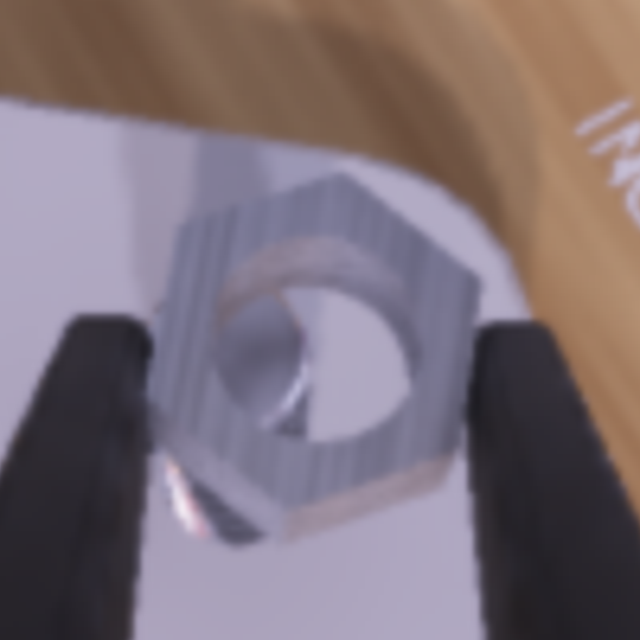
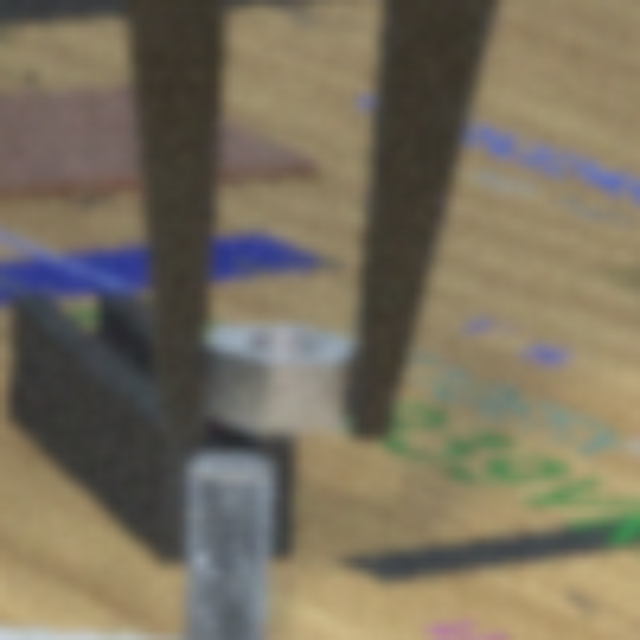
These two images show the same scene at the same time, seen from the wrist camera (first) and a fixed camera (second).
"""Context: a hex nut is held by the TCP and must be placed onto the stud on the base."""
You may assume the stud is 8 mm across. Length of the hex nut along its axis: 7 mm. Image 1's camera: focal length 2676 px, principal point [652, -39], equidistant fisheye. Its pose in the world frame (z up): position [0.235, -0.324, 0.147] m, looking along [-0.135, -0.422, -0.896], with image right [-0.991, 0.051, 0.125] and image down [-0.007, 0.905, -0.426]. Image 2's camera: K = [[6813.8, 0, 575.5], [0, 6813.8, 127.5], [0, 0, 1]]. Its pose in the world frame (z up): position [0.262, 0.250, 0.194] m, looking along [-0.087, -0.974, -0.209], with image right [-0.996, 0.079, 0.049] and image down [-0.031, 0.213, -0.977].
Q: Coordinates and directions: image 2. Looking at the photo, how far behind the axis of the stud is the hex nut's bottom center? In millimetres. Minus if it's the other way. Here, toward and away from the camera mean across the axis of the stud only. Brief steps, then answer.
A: Image 2: bottom at [275, 414], stud at [231, 463]
Image 1: bottom at [307, 383], stud at [223, 352]
Let g be the gap along the axis, d the offset away from image 2's camera, and s the offset to the right in image 2
s ≈ 3.9 mm
In image 2 it looks 4.6 mm out along the axis: 0.97 g + 0.26 d = 4.6
In image 1 it looks -1.6 mm out along the axis: 0.29 g + 0.95 d - 0.12 s = -1.6
Solving: g = 5.5 mm, d = -2.9 mm
Answer: -2.9
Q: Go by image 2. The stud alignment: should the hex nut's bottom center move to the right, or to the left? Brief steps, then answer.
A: Bottom at [275, 414], stud at [231, 463]
Gap along the axis ≈ 5.6 mm
Pushed straight on, it lands at [273, 473]
Its miss has a component of 42.4 px to the right
Scale that way ≈ 10.86 px/mm
Offset = 42.4 / 10.86 = 3.9 mm
Answer: Left
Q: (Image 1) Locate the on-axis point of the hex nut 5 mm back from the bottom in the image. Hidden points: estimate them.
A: [313, 350]
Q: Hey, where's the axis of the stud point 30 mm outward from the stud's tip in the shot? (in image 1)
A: [202, 103]
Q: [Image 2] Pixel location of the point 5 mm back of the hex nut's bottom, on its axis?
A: [280, 362]
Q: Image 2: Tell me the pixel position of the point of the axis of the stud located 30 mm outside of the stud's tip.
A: [243, 146]
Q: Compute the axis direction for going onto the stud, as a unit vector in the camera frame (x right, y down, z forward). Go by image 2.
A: [-0.05, 0.98, 0.21]
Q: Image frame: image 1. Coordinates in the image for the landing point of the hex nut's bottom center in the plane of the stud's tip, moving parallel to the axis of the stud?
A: [307, 417]
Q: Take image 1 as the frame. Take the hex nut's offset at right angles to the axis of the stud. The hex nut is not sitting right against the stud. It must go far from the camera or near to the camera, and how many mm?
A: Far from the camera, by 3.2 mm.
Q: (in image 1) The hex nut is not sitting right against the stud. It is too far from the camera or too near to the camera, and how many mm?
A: Too near to the camera, by 3.2 mm.
